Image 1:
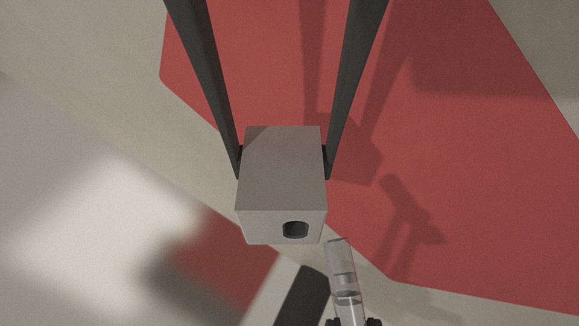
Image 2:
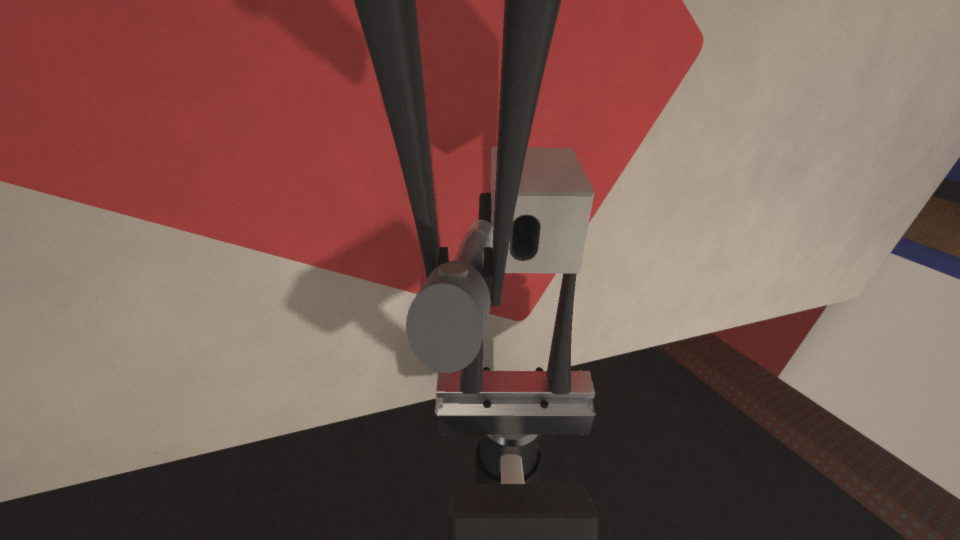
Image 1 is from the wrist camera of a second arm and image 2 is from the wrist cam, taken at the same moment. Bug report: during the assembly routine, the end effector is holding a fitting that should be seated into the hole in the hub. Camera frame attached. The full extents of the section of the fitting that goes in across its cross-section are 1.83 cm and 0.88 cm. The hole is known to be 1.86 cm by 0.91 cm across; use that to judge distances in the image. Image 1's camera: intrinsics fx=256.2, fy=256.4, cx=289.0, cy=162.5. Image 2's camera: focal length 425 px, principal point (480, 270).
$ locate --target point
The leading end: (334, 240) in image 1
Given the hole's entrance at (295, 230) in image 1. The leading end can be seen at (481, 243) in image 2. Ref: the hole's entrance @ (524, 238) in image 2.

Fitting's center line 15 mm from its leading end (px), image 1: (342, 279)
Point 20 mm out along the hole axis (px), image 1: (296, 280)
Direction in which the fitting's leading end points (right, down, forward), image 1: [-0.14, -0.92, 0.37]
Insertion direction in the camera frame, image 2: [0.00, -0.59, 0.81]
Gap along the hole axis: 4 mm
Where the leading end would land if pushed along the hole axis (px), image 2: (481, 237)
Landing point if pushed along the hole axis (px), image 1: (333, 230)

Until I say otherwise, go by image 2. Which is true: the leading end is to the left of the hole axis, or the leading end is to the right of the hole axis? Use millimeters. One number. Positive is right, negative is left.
-16

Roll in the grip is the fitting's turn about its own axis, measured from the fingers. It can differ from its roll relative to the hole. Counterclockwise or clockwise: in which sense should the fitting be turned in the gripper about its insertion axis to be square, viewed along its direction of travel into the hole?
Counterclockwise

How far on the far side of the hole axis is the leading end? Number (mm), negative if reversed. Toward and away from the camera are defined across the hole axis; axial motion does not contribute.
-2

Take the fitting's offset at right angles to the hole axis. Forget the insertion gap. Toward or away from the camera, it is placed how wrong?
Too much toward the camera

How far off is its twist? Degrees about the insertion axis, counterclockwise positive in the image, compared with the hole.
-3

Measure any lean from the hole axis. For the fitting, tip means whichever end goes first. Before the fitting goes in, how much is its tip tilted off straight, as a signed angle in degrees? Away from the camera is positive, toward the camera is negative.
+15°

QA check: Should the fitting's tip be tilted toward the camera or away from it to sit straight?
The tip should be tilted 15° toward the camera.

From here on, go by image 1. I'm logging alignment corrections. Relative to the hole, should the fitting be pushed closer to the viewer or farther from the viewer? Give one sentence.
It should be pushed closer to the viewer.
